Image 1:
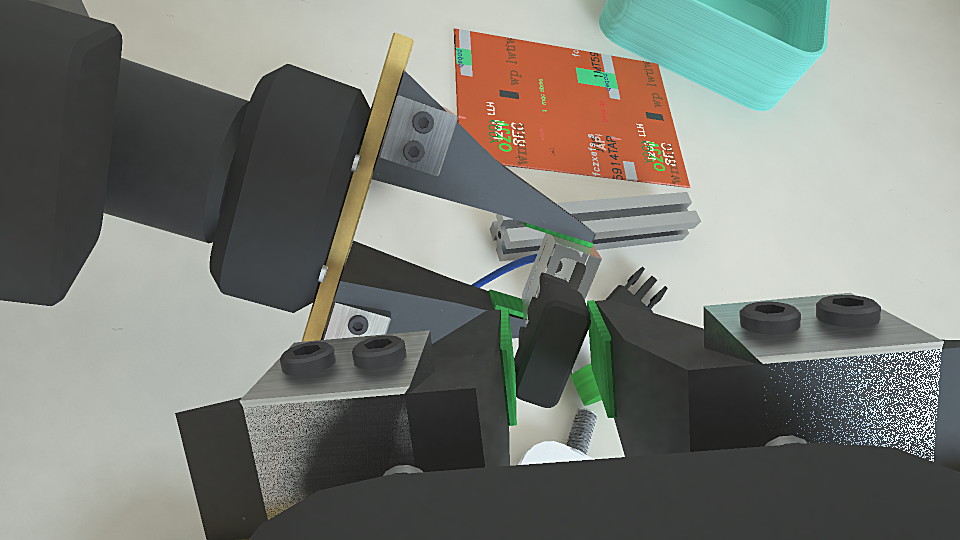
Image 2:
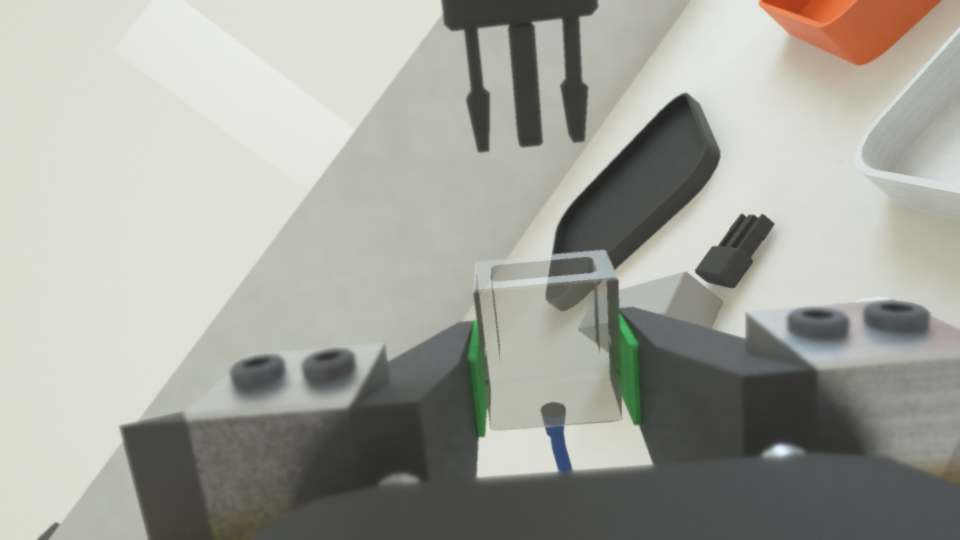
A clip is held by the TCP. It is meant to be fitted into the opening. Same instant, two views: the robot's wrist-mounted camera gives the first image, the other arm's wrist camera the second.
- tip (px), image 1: (543, 307)
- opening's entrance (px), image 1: (562, 291)
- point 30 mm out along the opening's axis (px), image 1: (572, 324)
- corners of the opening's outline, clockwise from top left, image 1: (562, 256), (587, 265), (563, 326), (537, 317)
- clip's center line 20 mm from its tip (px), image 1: (547, 333)
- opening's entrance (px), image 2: (542, 268)
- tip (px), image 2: (529, 142)
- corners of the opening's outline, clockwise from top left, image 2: (490, 265), (591, 256), (598, 272), (490, 282)
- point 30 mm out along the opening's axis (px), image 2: (530, 114)
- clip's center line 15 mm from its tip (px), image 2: (522, 48)
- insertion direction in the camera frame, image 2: [0.11, 0.92, 0.38]
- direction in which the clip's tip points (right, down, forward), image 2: [0.11, 0.92, 0.38]
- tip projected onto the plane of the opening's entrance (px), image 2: (541, 286)
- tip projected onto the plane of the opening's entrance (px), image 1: (538, 280)
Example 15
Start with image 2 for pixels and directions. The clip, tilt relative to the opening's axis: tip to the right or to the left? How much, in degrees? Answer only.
0°
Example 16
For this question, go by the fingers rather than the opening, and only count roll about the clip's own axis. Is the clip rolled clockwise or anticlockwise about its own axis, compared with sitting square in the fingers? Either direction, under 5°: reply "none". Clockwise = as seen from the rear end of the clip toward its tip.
clockwise
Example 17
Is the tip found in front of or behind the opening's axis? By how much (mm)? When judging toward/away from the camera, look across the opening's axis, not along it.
8.2 mm in front
